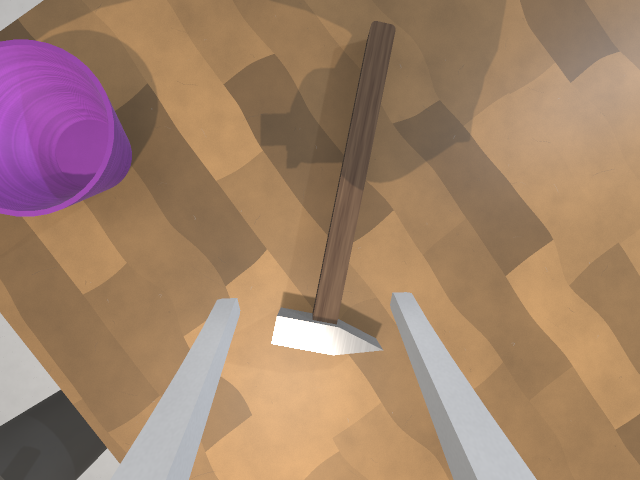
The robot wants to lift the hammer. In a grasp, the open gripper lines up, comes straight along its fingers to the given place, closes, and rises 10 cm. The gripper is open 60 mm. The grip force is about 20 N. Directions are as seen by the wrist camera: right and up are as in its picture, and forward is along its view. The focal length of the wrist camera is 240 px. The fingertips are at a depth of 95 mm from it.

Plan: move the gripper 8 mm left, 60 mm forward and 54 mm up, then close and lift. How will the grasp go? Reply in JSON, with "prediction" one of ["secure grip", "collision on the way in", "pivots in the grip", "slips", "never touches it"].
{"prediction": "never touches it"}
